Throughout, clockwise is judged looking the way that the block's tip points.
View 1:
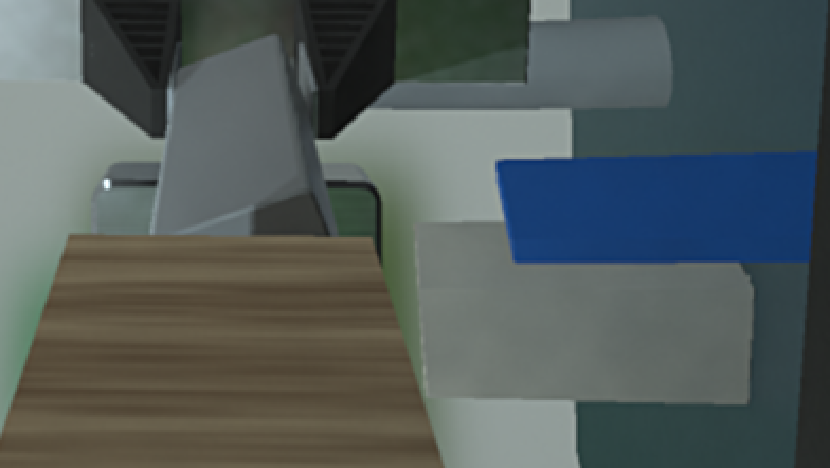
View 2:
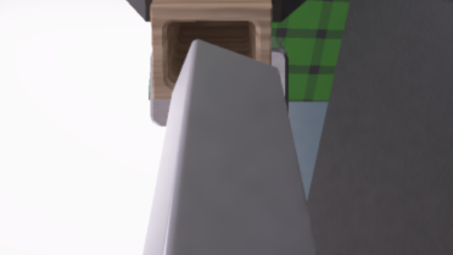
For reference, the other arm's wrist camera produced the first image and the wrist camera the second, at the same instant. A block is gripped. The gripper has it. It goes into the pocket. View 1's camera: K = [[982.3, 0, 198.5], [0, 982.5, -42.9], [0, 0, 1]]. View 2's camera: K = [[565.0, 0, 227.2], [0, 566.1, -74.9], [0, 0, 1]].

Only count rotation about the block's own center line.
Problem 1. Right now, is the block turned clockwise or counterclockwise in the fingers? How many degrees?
21 deg clockwise
